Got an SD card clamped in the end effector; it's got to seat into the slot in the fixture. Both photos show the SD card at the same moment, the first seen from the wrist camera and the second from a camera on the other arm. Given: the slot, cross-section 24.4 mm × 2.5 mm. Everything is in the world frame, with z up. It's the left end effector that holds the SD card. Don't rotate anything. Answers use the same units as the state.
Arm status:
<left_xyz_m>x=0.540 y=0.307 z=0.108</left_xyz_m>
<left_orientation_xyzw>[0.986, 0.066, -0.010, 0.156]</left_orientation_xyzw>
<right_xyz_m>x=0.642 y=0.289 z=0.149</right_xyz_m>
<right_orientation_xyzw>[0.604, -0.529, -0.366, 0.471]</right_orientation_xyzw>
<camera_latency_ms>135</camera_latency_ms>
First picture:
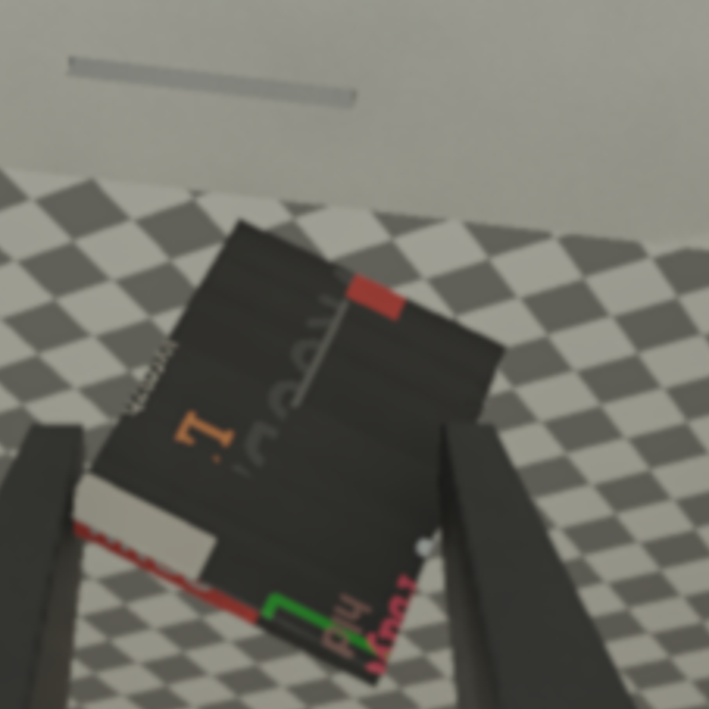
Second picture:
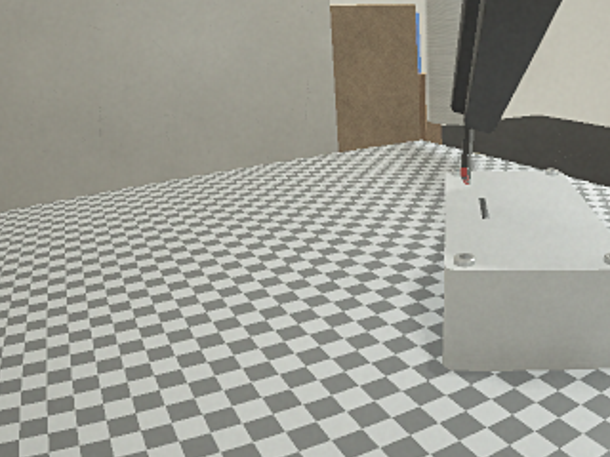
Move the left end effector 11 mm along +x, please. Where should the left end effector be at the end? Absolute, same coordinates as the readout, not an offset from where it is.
x=0.551 y=0.307 z=0.108
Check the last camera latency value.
135 ms
